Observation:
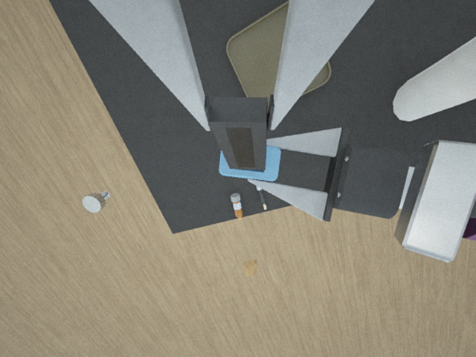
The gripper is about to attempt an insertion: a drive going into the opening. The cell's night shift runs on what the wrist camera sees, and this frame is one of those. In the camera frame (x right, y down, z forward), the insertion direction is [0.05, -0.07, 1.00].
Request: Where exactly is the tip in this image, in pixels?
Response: (248, 160)
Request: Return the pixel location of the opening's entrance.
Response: (248, 161)
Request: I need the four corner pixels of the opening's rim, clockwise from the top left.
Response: (231, 150), (266, 153), (264, 172), (229, 168)
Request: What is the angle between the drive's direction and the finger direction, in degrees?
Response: 5
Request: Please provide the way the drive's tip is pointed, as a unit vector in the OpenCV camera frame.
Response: [0.12, 0.31, 0.94]
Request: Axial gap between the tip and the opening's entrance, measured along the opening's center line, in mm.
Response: Unclear from nearly end-on: roughly 2 to 23 mm. A side view would help.
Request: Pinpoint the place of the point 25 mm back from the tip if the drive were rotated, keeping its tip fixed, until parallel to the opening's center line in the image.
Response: (248, 160)
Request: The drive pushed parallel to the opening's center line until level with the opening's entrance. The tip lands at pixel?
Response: (248, 160)
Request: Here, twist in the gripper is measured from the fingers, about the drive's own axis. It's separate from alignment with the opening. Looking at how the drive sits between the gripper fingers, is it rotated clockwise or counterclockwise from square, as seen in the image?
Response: Clockwise
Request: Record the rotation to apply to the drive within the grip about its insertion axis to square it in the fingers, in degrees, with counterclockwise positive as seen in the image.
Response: +5°
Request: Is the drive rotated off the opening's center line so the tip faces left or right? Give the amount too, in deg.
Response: 4 deg right
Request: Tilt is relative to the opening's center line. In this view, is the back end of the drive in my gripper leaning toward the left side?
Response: Yes
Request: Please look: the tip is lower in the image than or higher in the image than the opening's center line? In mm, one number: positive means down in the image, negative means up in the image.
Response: 0
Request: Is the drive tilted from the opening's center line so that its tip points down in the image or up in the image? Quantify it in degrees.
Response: 22 deg down
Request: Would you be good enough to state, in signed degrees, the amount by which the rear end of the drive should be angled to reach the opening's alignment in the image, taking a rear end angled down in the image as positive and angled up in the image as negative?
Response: +22°
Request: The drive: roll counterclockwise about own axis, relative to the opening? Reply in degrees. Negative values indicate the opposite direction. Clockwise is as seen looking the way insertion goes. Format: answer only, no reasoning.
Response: 3
